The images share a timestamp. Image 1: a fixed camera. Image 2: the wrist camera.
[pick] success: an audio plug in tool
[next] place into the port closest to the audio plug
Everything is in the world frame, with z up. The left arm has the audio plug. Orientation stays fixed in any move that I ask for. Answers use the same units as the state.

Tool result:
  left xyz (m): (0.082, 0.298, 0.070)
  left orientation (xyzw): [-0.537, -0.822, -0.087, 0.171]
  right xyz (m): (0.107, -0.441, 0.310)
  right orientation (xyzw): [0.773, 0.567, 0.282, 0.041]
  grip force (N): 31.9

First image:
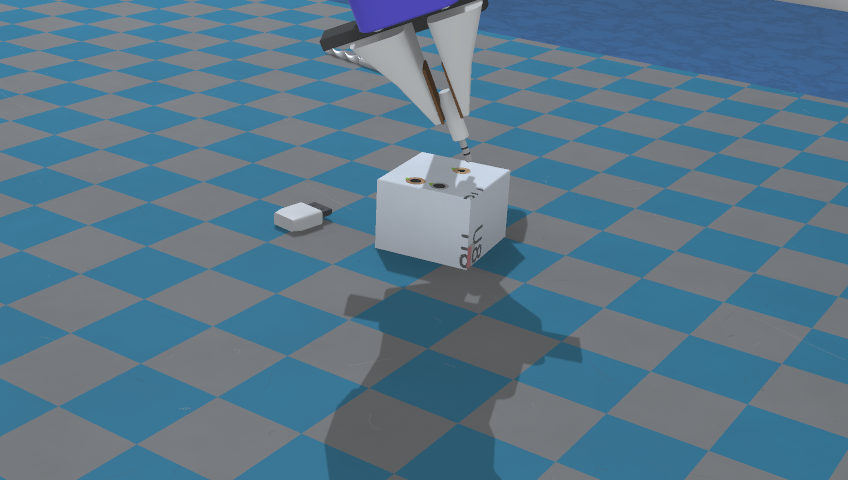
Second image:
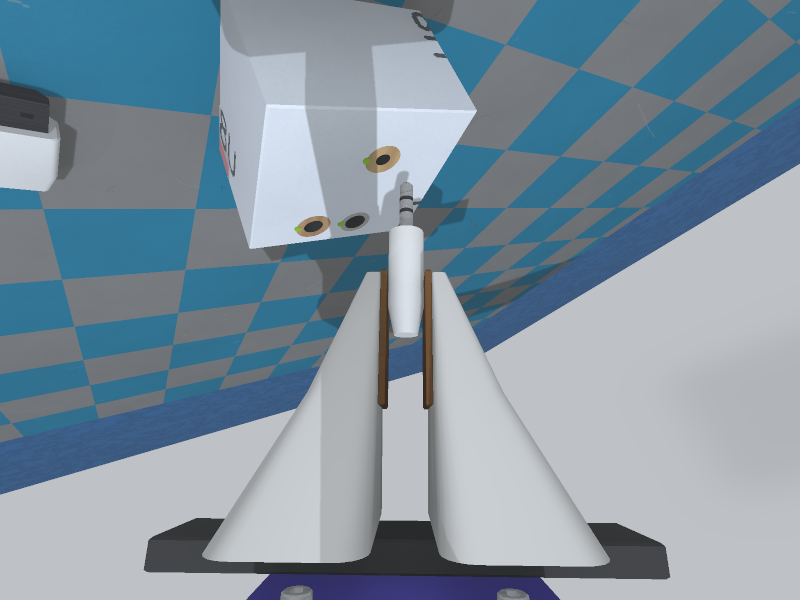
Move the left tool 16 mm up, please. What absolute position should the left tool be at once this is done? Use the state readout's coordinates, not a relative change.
(0.082, 0.298, 0.086)
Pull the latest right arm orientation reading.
[0.773, 0.567, 0.282, 0.041]
